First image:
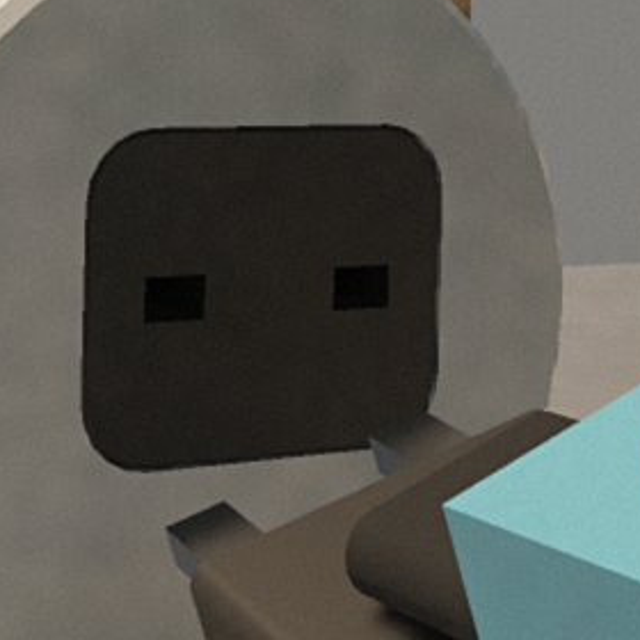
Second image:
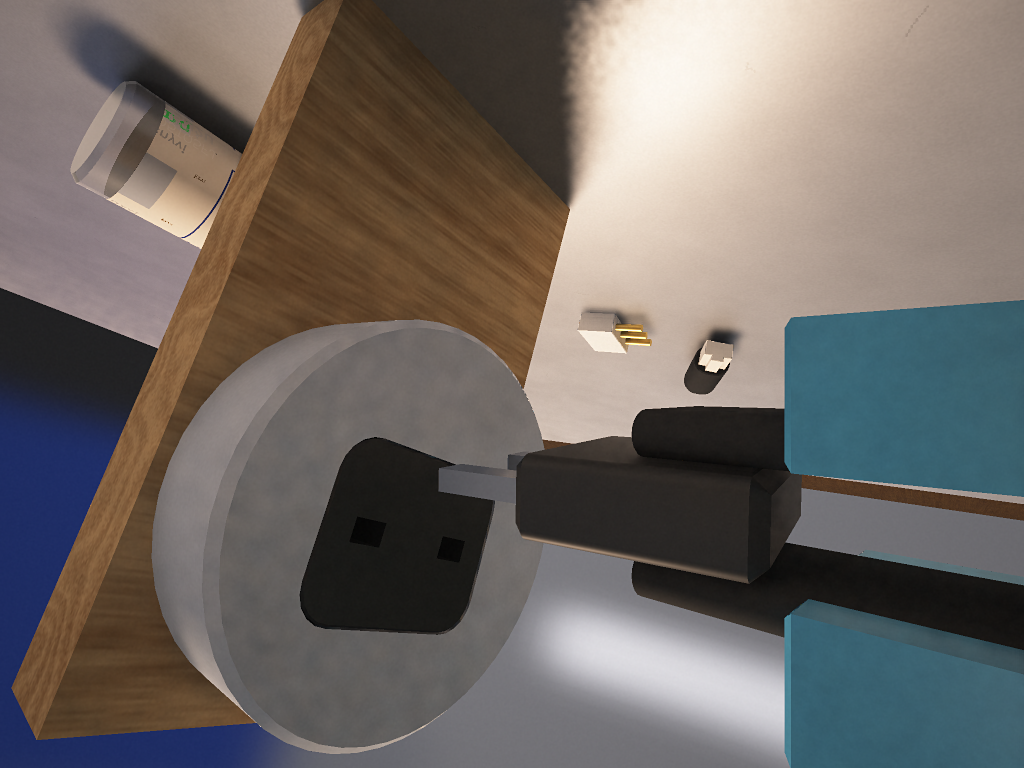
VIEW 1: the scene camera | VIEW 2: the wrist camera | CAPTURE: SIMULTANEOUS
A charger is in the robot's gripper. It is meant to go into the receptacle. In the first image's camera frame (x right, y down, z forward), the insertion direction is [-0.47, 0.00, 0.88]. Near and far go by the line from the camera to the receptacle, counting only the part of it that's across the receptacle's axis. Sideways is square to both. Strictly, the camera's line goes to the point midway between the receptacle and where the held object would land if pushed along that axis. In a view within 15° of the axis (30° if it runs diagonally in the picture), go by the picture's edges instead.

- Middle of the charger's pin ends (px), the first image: (300, 484)
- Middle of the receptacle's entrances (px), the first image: (270, 293)
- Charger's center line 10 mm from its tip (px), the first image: (345, 517)
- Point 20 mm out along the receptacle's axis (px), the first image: (381, 324)
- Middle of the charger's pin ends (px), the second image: (484, 468)
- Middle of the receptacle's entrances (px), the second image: (412, 541)
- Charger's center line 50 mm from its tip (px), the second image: (762, 504)
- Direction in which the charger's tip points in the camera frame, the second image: [-0.84, -0.02, 0.54]
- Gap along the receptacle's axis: 10.9 mm
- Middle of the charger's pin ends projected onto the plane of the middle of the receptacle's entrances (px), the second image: (445, 462)
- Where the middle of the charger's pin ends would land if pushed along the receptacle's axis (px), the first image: (243, 460)
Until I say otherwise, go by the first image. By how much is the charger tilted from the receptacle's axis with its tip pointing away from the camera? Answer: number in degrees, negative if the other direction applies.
+6
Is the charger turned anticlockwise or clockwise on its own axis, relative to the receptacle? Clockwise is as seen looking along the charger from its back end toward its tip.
Anticlockwise
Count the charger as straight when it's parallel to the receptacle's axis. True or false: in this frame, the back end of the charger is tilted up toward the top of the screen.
False
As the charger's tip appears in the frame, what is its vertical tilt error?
Tip tilted up
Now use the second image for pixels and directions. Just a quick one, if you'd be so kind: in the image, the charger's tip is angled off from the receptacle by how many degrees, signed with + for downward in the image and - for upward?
+3°
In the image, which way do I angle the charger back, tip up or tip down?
Tip up
